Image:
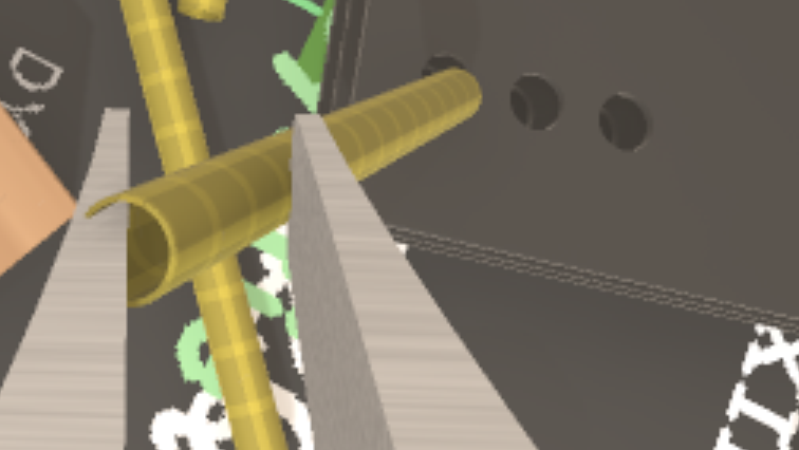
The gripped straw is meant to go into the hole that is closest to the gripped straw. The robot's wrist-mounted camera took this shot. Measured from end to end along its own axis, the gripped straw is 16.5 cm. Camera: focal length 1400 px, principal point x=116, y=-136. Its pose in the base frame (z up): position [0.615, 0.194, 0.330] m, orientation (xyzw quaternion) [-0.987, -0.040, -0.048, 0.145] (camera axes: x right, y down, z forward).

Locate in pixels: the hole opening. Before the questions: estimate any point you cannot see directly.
x=448, y=81

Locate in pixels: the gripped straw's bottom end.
x=454, y=94

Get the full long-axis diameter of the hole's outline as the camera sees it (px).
58

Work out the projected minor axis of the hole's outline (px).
53

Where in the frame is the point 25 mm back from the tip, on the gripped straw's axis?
x=429, y=106

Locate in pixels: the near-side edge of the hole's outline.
x=423, y=90

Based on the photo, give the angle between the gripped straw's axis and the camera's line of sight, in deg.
12

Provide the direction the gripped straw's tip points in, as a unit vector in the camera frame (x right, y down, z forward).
[0.41, 0.06, 0.91]

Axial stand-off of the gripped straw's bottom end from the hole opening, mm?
4.4 mm

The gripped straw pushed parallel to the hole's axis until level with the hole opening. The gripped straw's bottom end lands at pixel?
x=447, y=97

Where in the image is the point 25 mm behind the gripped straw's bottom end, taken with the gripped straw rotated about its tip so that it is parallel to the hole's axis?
x=500, y=77

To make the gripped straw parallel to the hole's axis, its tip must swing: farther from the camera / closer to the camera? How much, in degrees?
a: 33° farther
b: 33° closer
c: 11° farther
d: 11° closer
b

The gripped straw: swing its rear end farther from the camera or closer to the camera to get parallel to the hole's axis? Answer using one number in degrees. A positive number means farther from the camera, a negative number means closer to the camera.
+33

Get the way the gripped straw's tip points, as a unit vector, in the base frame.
[0.49, 0.23, -0.84]

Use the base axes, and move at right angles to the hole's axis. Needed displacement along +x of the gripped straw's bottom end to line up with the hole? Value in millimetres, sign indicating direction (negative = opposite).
+0.2

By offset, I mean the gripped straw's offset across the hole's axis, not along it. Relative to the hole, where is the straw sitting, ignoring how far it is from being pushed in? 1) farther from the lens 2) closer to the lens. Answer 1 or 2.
2

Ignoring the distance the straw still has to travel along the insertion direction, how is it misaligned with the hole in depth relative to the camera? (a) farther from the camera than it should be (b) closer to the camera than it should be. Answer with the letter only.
b

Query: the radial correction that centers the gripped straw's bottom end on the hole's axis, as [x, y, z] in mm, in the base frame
[0.2, 3.3, 0.0]

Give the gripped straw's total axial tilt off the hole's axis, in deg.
33
